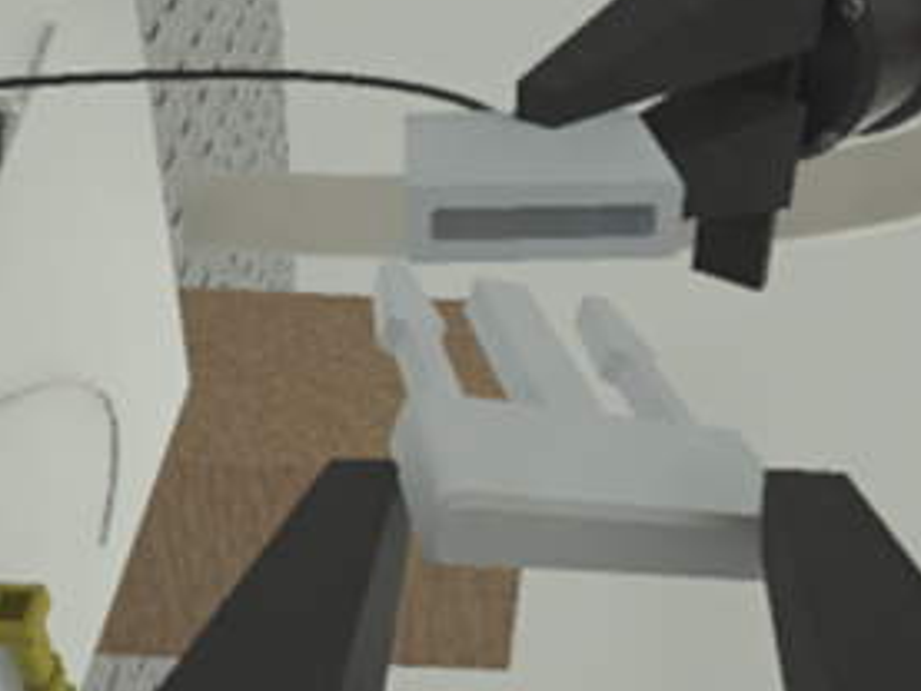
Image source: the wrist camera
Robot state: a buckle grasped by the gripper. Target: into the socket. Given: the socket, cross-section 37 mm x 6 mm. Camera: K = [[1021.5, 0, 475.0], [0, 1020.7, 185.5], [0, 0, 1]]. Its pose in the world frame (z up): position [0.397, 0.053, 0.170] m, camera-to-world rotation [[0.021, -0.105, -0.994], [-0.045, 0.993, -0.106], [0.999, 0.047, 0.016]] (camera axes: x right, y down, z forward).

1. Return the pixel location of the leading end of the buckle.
[493, 295]
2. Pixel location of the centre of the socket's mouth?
[544, 222]
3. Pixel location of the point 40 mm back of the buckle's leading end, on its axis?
[609, 503]
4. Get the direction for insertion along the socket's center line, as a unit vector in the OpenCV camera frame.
[-0.07, -0.39, 0.92]
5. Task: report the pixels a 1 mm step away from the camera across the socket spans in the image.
5.5
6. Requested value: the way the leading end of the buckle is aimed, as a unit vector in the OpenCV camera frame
[-0.26, -0.41, 0.87]
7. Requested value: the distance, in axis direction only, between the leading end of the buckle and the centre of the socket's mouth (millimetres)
32.6 mm
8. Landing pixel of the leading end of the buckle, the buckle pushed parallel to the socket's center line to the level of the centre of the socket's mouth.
[475, 195]
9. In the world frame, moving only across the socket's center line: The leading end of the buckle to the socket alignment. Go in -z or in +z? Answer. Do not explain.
+z
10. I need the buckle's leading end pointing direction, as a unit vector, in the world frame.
[-0.83, -0.49, -0.27]
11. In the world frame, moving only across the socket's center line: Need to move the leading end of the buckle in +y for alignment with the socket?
yes
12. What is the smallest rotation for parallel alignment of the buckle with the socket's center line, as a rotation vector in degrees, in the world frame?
[-5, 10, -1]
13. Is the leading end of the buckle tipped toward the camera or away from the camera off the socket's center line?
toward
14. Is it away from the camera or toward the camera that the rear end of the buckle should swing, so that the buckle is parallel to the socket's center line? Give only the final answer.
toward
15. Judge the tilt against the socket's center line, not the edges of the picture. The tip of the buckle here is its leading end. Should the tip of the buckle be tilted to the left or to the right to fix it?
The tip should be tilted to the right.
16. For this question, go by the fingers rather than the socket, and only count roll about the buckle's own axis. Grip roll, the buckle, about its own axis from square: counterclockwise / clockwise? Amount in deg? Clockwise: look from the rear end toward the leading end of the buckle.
clockwise, 22 deg
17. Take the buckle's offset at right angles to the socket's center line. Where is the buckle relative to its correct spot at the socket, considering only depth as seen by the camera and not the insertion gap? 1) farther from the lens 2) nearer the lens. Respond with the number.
2
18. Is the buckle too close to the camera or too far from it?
Too close
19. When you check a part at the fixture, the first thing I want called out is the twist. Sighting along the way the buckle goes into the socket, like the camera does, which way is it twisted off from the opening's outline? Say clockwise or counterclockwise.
clockwise
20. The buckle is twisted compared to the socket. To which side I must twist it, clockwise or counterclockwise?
Counterclockwise
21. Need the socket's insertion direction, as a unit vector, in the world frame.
[-0.87, -0.48, -0.08]
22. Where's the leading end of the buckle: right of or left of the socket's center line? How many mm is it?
left, 9.7 mm
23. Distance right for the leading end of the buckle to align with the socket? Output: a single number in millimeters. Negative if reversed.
9.7
